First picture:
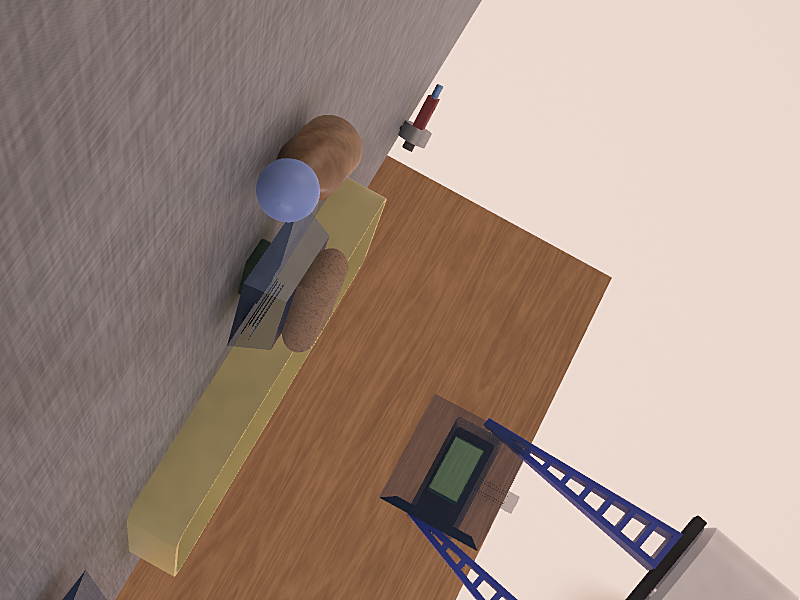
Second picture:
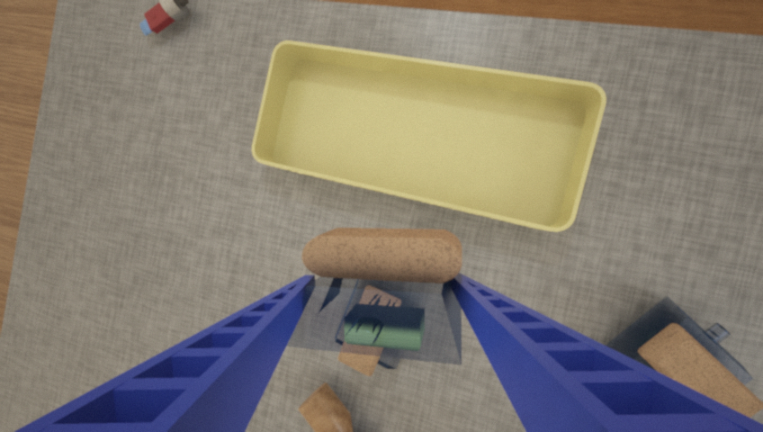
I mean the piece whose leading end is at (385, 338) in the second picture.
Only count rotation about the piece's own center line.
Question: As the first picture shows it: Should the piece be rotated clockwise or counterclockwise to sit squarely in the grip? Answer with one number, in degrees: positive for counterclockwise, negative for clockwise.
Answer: -13.2
